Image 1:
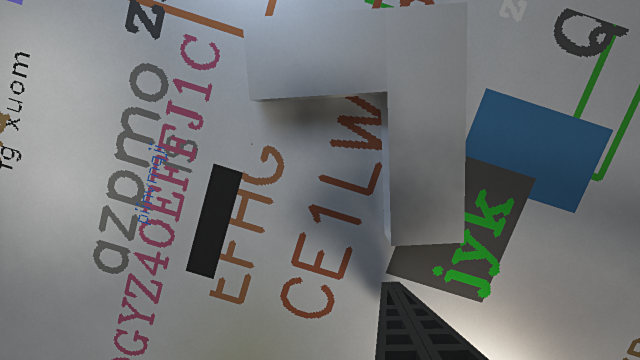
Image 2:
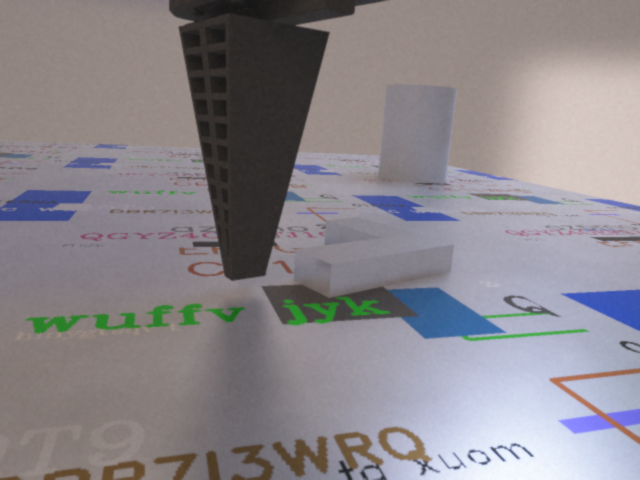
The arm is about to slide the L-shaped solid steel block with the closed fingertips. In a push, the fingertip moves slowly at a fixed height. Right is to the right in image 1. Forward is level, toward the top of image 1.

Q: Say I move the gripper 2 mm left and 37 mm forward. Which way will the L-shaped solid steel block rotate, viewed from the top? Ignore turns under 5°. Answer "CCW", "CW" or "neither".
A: neither

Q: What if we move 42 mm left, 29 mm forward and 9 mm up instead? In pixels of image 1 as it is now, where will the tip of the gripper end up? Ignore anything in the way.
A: [279, 234]

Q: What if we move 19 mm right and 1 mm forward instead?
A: [438, 297]
